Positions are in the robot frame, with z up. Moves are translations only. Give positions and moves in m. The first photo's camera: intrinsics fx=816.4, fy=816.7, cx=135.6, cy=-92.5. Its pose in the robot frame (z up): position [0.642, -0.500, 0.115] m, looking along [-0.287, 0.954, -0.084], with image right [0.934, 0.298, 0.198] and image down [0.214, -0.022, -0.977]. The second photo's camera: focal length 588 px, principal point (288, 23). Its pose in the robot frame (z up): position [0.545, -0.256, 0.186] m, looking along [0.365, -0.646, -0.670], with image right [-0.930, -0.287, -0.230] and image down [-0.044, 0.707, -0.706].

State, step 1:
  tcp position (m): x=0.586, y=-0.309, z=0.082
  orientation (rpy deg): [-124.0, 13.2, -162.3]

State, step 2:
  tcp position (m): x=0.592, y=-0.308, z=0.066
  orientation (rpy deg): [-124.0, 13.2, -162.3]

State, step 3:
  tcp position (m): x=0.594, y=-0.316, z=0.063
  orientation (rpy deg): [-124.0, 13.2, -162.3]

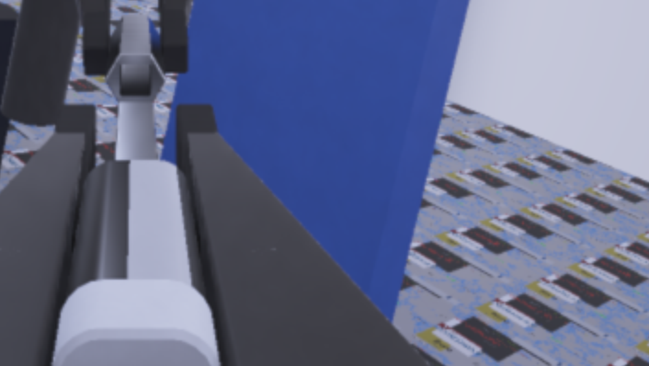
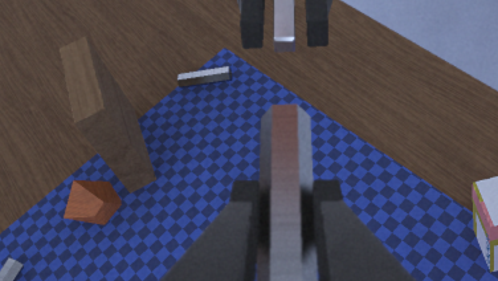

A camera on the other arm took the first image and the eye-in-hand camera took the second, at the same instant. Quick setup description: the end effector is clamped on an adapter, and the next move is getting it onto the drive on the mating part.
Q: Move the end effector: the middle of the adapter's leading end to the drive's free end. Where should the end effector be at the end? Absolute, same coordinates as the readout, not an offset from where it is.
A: x=0.602, y=-0.340, z=0.064
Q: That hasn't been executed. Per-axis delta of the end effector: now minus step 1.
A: x=0.008, y=-0.007, z=-0.019
